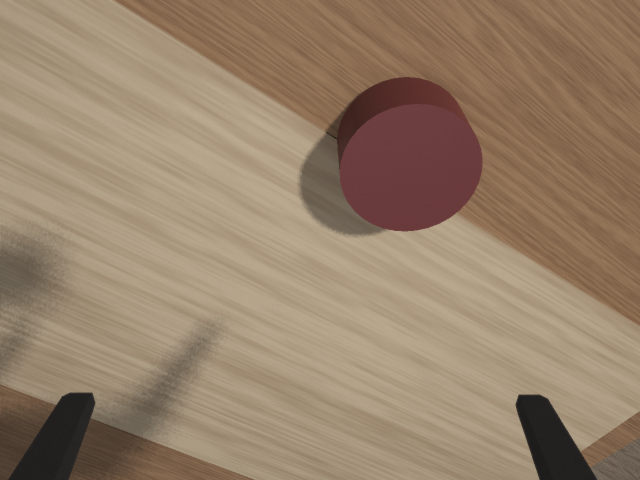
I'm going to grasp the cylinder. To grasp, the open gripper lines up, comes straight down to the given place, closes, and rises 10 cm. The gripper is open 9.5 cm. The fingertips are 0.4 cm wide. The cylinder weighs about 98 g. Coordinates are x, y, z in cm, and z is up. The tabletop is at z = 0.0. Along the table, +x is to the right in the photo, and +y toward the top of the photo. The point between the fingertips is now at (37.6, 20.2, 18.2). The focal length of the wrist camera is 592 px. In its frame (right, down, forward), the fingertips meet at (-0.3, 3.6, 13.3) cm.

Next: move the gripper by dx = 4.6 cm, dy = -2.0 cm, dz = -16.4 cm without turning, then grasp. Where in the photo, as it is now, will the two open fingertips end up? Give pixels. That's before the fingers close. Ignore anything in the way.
(308, 152) and (508, 154)

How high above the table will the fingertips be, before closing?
1.7 cm

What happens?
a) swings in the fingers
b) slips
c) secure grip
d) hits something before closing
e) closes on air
c
